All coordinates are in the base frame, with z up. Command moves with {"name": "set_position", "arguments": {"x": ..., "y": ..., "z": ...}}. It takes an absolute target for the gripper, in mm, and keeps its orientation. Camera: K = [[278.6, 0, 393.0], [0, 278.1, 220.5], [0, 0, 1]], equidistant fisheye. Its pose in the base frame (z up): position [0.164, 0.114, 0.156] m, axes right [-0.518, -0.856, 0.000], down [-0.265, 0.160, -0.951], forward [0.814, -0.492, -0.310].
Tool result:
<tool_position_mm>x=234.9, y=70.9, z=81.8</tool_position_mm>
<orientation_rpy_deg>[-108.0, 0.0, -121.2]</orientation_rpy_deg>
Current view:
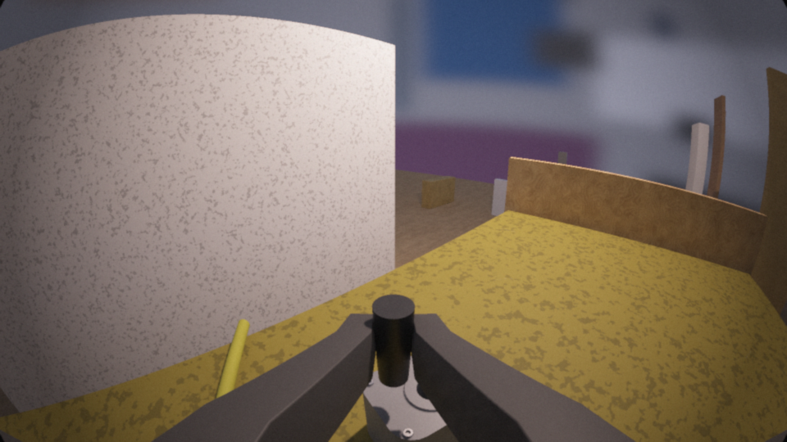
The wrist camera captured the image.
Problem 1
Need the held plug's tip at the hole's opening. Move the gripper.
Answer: {"name": "set_position", "arguments": {"x": 229.8, "y": 52.9, "z": 65.5}}

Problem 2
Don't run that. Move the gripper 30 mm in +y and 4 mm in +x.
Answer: {"name": "set_position", "arguments": {"x": 238.9, "y": 100.9, "z": 81.8}}
